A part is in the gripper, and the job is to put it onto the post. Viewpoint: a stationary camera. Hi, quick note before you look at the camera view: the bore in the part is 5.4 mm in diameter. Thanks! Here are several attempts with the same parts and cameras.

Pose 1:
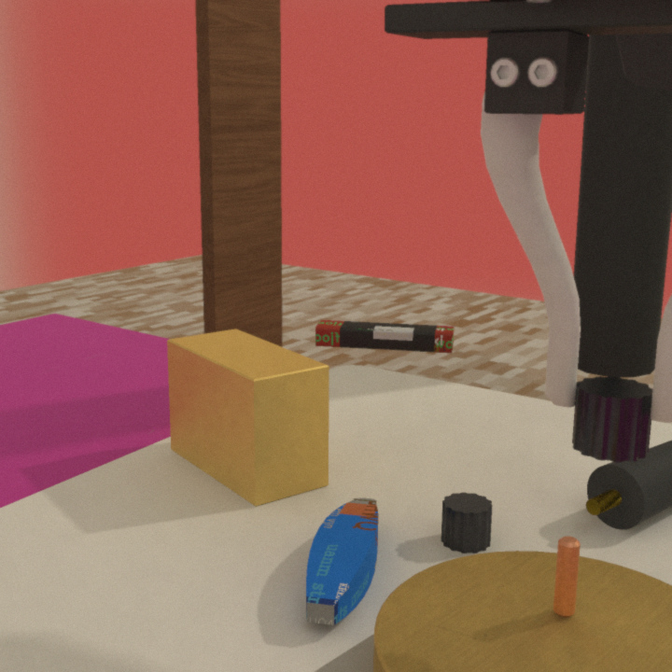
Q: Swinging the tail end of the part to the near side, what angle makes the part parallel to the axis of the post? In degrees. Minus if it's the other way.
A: 0.0

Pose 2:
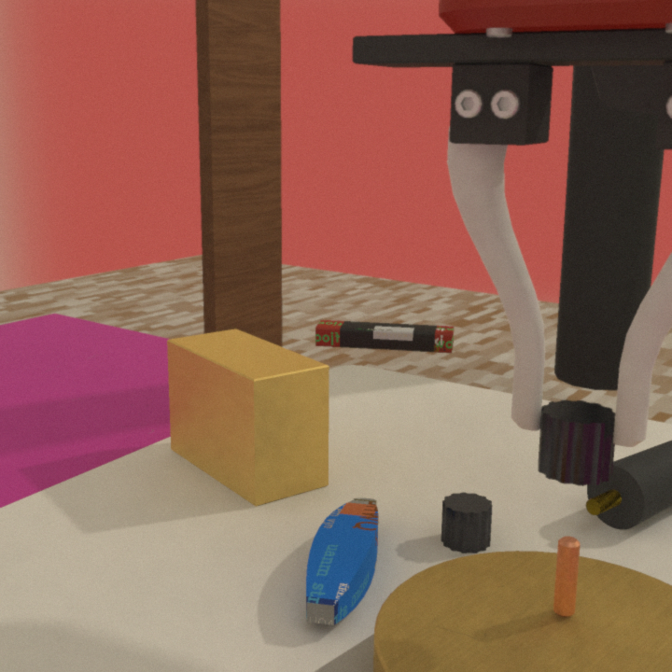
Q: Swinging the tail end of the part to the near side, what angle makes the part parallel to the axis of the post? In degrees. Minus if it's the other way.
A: 0.0

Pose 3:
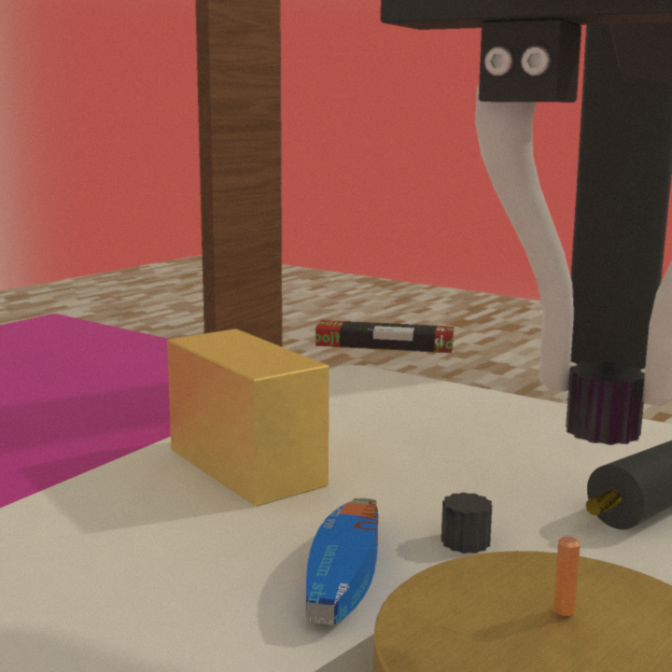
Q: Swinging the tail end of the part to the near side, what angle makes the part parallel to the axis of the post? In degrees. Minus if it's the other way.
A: 0.0

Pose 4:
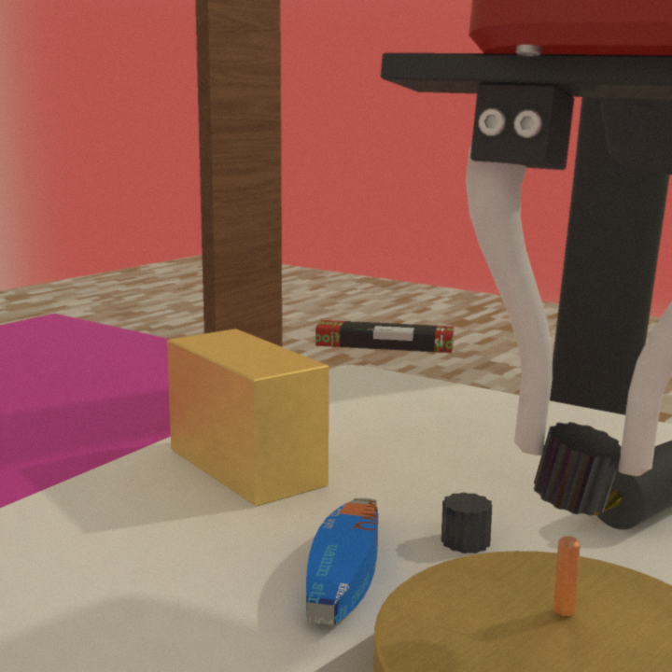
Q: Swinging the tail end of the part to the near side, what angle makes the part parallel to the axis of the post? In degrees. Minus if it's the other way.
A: -3.3

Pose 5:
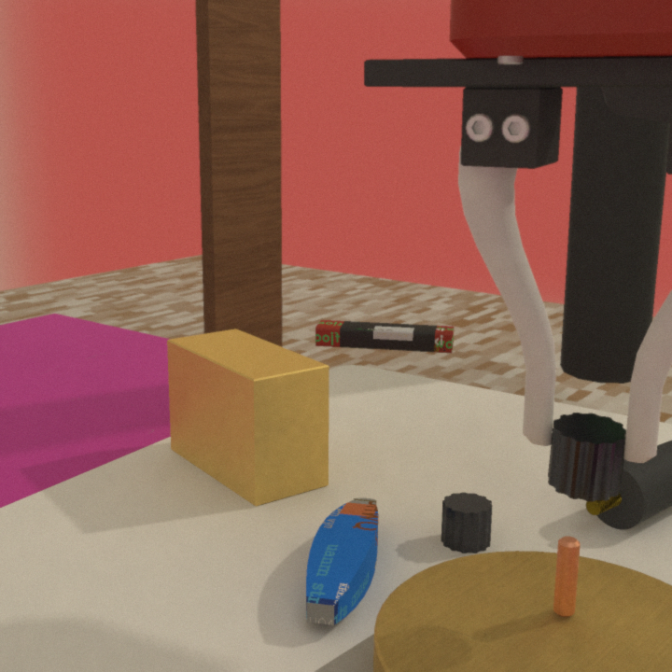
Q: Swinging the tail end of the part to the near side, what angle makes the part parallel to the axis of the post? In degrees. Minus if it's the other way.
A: -5.6

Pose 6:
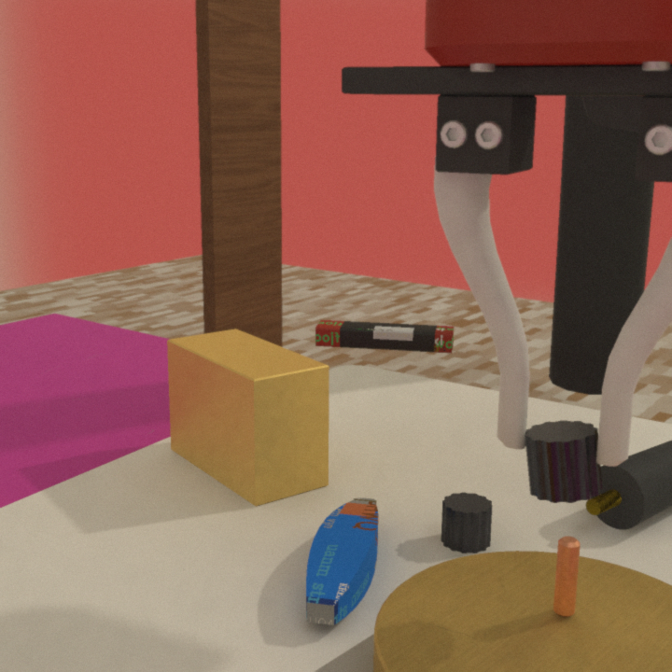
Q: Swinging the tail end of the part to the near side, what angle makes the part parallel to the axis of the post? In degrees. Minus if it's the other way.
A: 1.7

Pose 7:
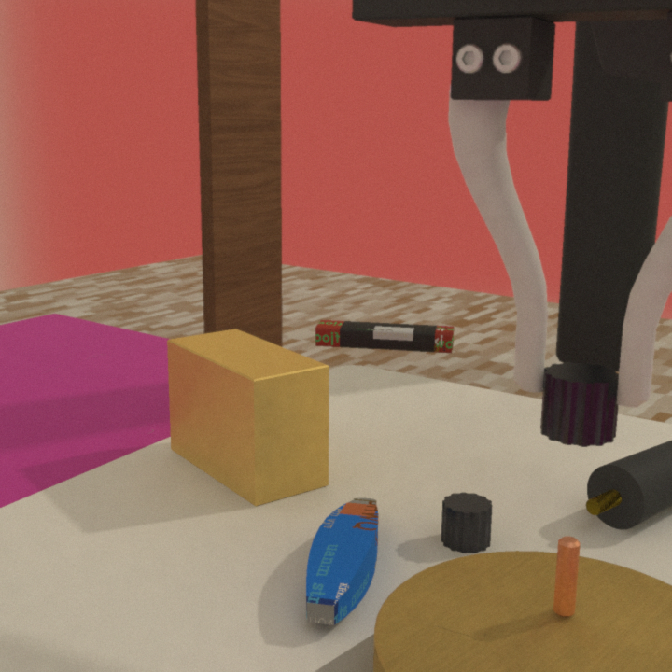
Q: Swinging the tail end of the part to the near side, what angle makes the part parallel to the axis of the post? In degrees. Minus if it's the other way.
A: 0.0

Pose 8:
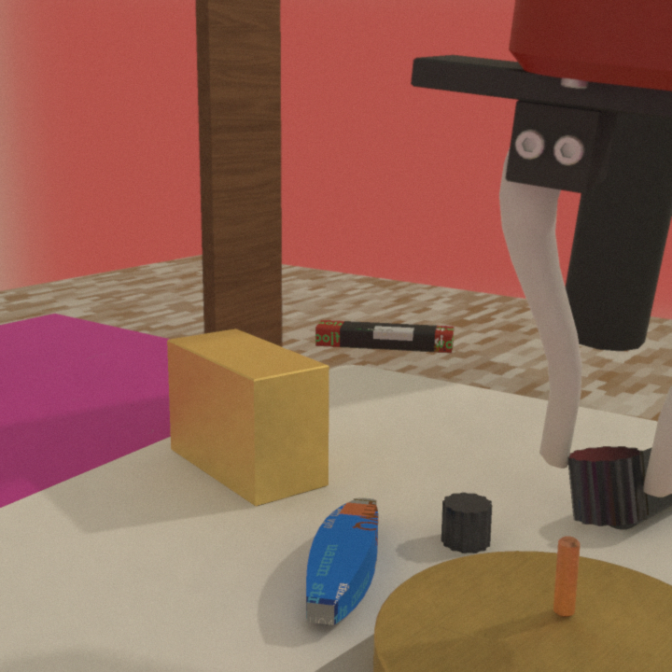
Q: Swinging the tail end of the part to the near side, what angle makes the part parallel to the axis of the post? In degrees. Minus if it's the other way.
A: 8.9
